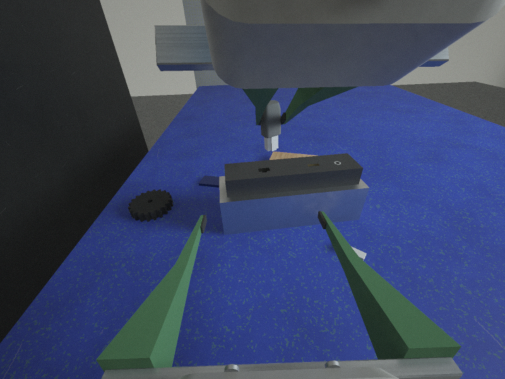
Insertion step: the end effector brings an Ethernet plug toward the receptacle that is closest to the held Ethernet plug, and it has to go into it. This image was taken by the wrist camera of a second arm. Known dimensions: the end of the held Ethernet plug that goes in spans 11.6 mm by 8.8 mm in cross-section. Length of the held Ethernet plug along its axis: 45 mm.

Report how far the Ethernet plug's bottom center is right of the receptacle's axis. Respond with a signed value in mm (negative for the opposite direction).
7.5
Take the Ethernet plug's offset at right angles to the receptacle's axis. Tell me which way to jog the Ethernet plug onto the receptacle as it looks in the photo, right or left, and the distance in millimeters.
Left, 7.5 millimeters
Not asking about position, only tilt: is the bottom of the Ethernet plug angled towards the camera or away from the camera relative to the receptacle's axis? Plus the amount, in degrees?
3° away
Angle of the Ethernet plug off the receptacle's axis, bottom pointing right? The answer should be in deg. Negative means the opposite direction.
3
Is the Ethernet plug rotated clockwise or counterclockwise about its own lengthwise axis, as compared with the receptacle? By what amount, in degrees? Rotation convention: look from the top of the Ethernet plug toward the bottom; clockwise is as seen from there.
Hard to tell from this view: somewhere between 3° clockwise and 38° counterclockwise. A closer look or another angle would help.
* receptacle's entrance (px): (264, 169)
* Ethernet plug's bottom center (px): (271, 148)
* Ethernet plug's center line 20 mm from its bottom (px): (270, 129)
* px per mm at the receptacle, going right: 1.0
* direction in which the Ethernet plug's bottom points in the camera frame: [0.08, 0.79, 0.61]
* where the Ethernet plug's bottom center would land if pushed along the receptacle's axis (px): (271, 168)
